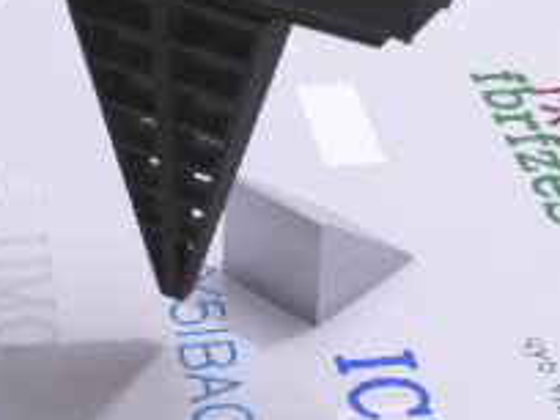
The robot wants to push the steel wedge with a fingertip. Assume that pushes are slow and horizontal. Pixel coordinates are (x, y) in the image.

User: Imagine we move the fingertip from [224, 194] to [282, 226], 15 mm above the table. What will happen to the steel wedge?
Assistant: It slides along with almost no turn.
